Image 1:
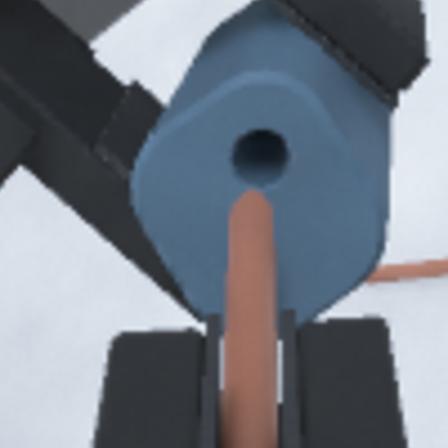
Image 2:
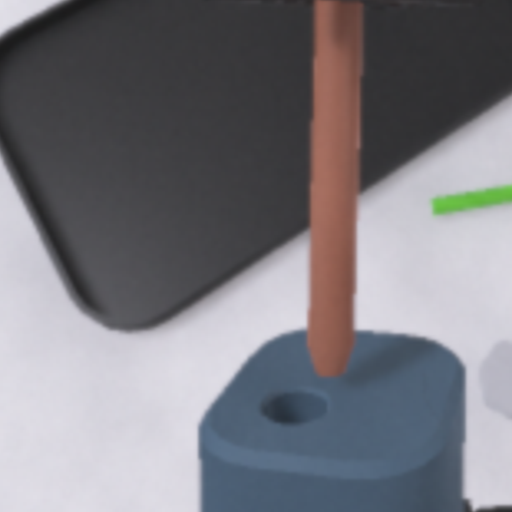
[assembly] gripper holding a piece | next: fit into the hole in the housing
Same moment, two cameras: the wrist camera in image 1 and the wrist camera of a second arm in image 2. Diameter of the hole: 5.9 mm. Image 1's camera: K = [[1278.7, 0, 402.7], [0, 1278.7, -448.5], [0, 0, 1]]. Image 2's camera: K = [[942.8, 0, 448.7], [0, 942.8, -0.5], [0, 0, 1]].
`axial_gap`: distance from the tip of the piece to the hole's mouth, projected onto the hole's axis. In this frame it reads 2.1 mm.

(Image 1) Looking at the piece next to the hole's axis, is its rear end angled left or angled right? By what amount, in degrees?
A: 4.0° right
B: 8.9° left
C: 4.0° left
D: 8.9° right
D

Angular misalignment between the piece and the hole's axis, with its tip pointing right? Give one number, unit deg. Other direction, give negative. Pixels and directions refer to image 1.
-8.9

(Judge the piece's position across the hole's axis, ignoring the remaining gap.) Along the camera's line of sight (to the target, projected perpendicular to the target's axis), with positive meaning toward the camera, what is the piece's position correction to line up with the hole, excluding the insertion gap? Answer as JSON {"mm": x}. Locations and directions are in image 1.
{"mm": 3.6}

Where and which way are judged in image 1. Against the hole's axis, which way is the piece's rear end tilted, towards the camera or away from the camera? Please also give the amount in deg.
Away, 5.1°

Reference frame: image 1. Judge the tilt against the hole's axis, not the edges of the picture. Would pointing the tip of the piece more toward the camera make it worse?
Yes
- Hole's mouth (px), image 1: (260, 159)
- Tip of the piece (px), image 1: (251, 202)
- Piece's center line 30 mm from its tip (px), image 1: (250, 401)
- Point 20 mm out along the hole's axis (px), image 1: (234, 241)
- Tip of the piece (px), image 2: (330, 372)
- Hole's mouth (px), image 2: (295, 404)
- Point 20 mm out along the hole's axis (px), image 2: (295, 194)
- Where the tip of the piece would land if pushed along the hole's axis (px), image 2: (330, 393)
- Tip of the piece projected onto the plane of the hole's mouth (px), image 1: (254, 194)
